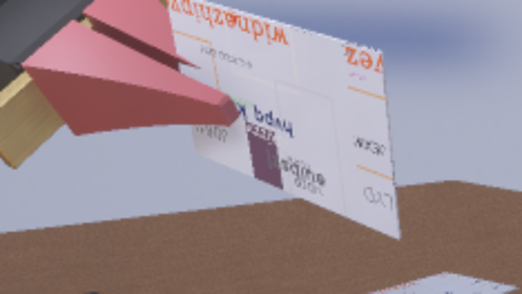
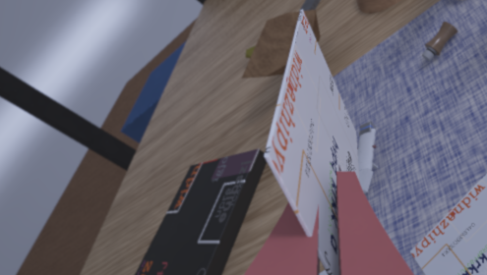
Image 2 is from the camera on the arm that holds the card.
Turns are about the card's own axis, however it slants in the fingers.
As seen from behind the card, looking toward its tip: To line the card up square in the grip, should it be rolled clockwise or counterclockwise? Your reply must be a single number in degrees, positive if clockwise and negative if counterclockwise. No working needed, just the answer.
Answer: 21
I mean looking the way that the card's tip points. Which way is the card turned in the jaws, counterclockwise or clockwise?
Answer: counterclockwise
